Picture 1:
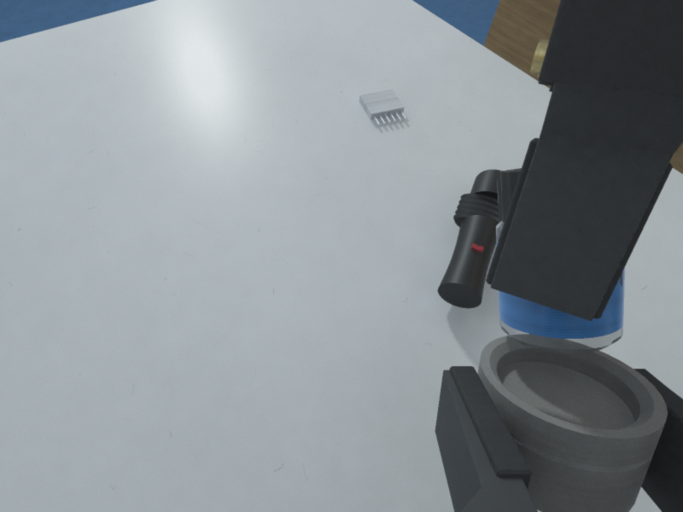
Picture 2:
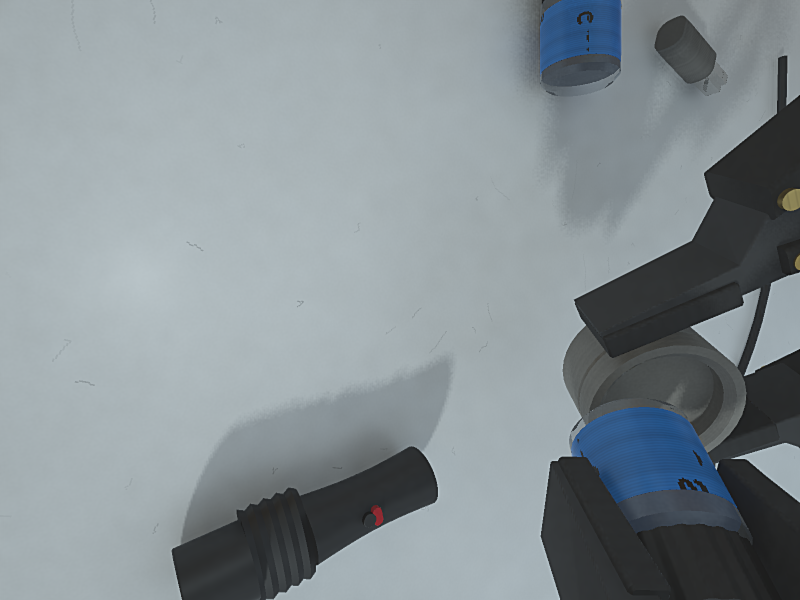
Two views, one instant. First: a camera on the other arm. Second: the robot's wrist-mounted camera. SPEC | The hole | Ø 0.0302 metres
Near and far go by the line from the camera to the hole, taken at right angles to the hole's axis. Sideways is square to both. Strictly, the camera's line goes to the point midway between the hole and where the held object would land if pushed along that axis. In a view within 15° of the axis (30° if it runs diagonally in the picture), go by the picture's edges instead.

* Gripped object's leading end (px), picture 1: (557, 332)
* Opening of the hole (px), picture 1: (565, 376)
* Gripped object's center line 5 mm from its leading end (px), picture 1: (557, 314)
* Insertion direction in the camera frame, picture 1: [-0.03, 0.94, 0.33]
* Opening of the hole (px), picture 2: (665, 411)
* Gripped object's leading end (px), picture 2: (625, 431)
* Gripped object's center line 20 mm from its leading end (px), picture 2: (655, 507)
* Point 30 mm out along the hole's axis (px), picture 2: (742, 507)
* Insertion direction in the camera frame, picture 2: [0.03, -0.41, 0.91]
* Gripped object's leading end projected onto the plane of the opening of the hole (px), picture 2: (617, 418)
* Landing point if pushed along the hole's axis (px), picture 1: (553, 349)
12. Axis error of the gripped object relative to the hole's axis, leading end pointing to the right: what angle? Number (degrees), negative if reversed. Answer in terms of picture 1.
11
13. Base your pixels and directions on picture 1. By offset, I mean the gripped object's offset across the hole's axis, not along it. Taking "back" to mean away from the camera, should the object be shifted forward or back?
forward
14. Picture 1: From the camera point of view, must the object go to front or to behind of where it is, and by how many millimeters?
To front, 11.3 mm
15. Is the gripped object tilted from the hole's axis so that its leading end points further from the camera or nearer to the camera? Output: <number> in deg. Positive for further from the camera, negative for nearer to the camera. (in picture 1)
-2
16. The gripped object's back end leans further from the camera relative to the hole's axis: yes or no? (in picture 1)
Yes
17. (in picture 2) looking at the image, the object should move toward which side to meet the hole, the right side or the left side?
the right side
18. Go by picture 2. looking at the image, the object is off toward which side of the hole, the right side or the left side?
the left side
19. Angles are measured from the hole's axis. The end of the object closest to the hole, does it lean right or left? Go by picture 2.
It leans right.
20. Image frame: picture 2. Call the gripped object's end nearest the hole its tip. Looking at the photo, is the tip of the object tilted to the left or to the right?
To the right.
